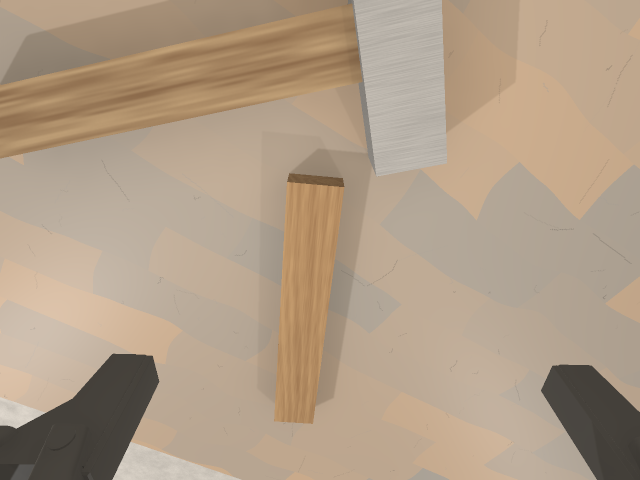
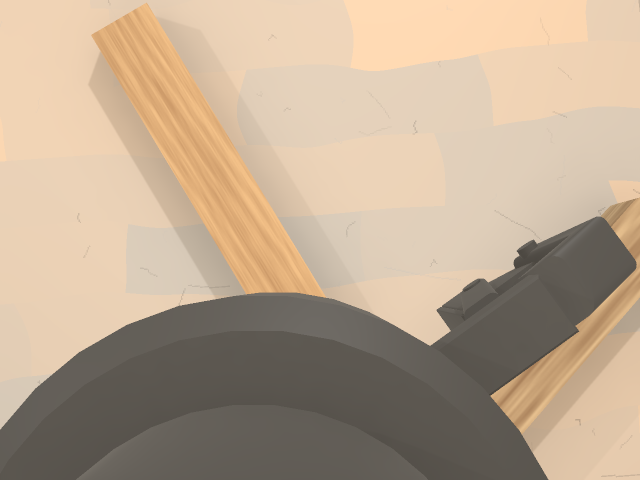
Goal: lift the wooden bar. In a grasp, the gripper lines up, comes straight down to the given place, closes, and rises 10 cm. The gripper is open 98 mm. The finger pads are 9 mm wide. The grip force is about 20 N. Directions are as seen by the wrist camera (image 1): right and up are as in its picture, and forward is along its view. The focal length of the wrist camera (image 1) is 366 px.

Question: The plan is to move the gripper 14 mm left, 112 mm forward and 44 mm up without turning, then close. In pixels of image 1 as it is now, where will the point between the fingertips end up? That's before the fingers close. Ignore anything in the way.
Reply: [309, 220]

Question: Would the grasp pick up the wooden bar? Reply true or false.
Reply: true
